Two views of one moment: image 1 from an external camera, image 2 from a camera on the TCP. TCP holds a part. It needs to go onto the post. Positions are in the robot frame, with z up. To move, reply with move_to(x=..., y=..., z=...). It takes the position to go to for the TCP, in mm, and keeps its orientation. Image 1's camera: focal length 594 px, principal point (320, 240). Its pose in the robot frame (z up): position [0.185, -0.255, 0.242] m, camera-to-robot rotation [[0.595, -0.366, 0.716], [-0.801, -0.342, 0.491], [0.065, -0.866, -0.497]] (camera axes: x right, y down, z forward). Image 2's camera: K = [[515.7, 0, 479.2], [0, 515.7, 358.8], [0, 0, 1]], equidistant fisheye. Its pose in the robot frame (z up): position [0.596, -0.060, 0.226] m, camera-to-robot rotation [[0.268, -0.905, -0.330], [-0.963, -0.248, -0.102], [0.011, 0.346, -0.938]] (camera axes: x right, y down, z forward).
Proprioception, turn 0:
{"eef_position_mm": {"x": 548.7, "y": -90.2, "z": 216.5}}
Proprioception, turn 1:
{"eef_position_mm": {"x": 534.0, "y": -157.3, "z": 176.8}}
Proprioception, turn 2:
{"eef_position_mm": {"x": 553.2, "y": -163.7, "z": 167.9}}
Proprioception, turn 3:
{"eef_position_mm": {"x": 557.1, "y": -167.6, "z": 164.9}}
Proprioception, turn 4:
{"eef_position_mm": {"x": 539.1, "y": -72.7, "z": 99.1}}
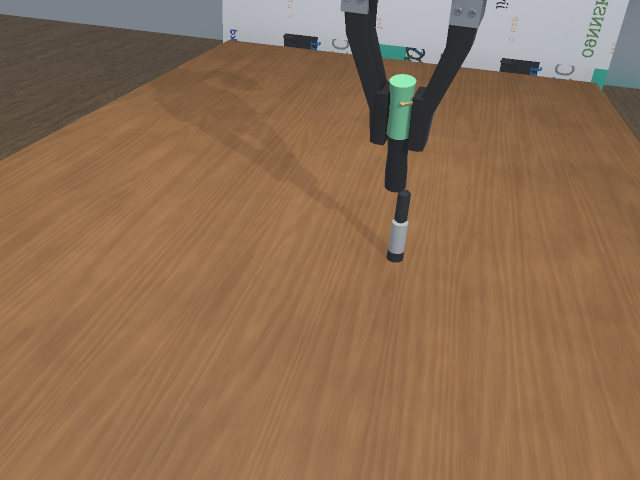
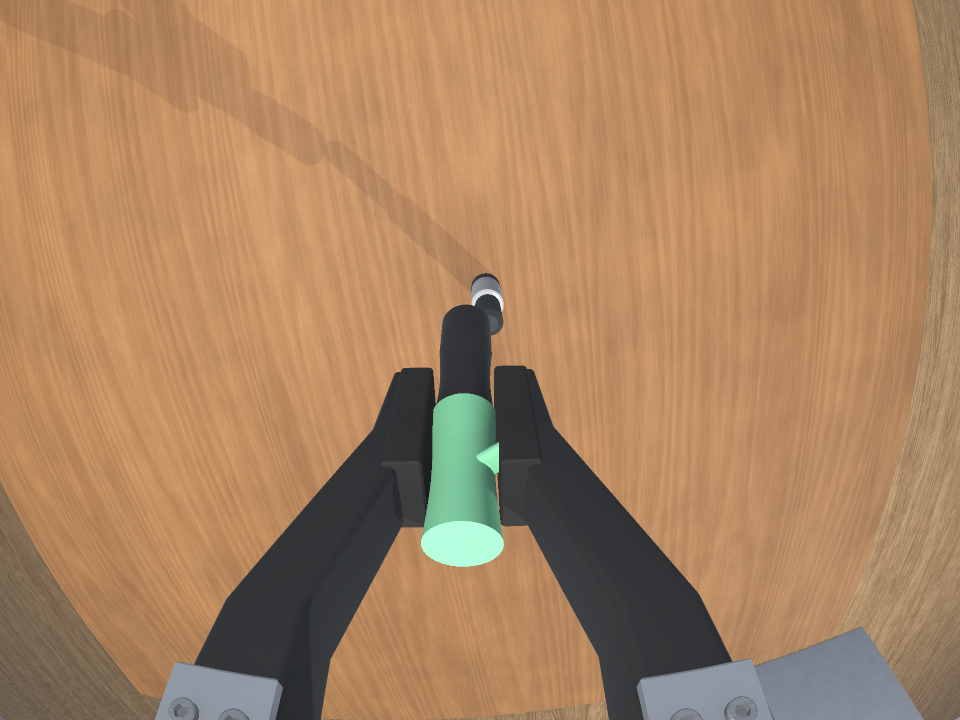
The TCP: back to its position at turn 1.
move_to(x=534.0, y=-157.3, z=176.8)

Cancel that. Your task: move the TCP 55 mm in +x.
move_to(x=594.1, y=-72.7, z=99.1)
